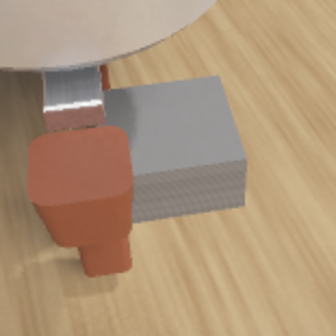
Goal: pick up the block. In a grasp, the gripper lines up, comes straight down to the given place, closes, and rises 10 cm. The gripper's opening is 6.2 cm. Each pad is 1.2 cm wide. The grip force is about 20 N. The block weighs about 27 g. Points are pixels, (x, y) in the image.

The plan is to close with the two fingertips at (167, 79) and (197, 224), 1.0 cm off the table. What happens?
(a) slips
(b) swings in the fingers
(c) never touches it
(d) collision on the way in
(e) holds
e
